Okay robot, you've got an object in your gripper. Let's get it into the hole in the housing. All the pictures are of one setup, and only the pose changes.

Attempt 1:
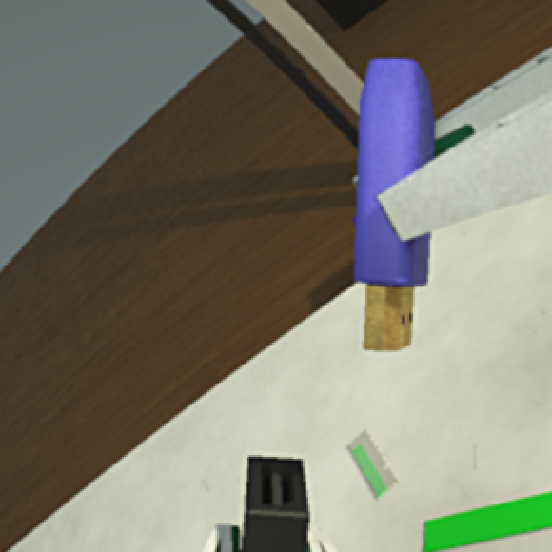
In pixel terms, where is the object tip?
(389, 346)

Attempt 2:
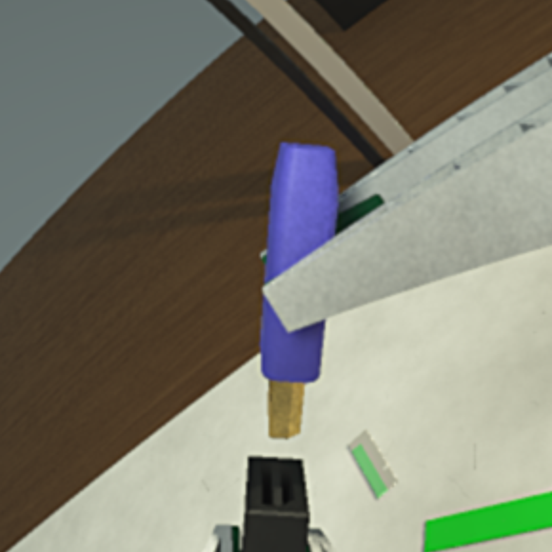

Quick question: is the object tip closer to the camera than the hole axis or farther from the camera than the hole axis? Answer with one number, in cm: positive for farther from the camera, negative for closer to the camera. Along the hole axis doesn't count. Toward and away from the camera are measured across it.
0.0

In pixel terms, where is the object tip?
(283, 420)

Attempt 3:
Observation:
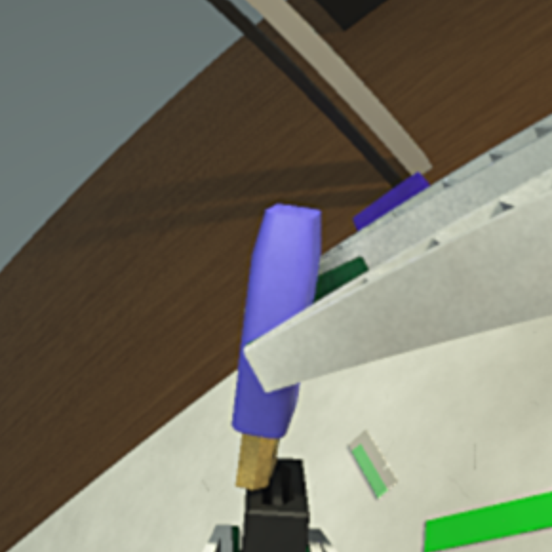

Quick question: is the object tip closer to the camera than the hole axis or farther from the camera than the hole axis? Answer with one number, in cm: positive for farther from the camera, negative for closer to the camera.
0.1

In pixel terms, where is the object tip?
(257, 471)

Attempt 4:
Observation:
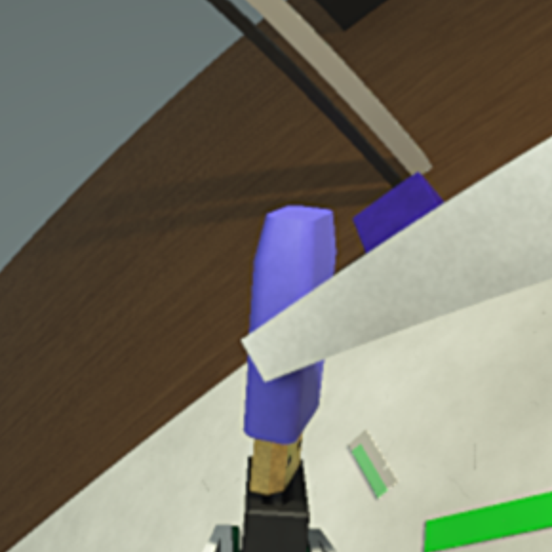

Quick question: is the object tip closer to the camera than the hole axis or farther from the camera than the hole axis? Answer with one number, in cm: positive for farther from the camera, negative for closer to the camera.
0.0

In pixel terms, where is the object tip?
(277, 474)

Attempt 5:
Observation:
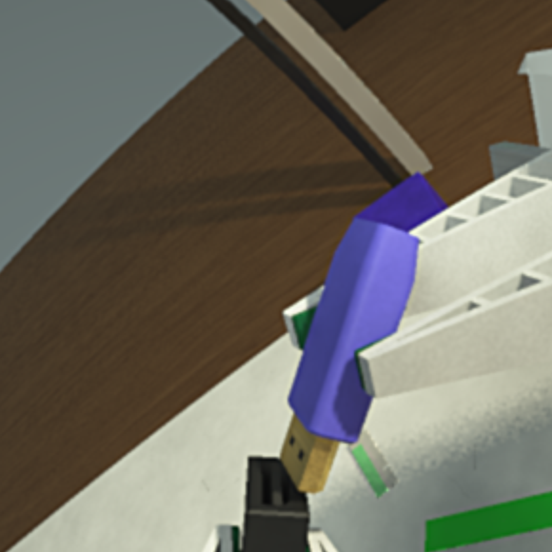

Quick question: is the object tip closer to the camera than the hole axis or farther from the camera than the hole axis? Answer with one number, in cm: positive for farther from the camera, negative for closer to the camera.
0.1

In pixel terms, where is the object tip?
(301, 476)

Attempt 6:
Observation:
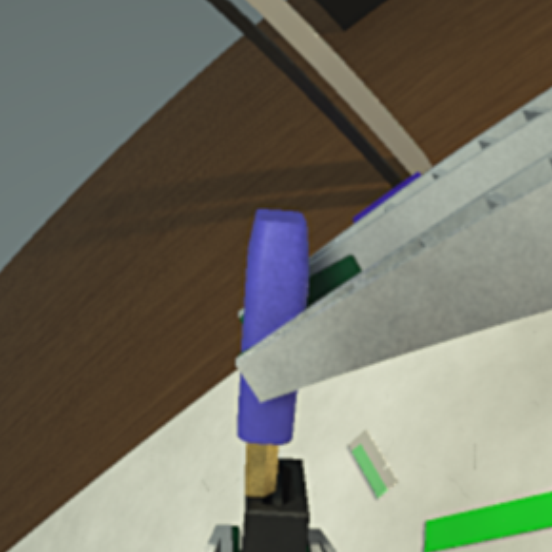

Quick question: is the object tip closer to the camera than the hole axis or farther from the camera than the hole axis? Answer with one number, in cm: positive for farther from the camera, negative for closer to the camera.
0.1

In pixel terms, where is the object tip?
(259, 476)

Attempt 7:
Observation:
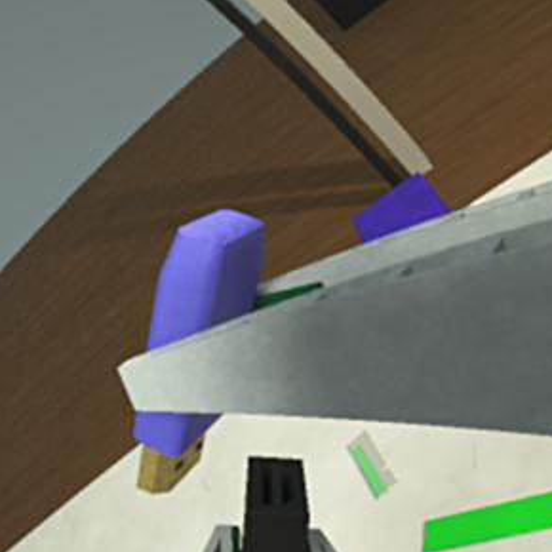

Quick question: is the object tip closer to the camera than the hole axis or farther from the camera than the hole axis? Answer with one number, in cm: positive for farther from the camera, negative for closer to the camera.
0.0

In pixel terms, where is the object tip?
(172, 471)

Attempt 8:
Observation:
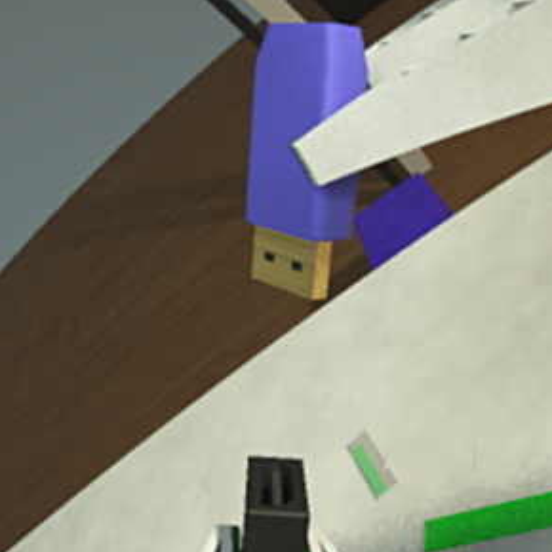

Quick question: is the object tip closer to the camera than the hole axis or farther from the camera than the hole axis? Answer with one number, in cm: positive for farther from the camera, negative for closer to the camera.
1.1

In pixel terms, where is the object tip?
(292, 287)
